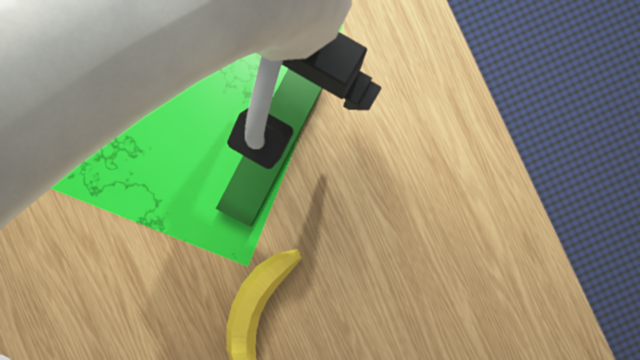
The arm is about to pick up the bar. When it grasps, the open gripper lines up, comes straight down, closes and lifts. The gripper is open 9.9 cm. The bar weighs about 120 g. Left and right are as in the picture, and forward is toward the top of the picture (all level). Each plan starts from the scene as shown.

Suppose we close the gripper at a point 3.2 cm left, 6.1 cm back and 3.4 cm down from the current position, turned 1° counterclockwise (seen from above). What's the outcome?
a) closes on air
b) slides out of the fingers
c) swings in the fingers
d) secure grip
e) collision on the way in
a

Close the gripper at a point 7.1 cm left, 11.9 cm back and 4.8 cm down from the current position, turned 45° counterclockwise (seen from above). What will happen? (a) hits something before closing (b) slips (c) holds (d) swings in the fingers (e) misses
b

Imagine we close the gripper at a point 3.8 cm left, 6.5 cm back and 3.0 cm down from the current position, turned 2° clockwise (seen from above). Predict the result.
The fingers miss it, and close on air.

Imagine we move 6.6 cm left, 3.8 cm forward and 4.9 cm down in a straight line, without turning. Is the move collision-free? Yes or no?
No

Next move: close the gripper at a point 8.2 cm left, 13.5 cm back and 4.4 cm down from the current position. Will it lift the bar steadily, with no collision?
No
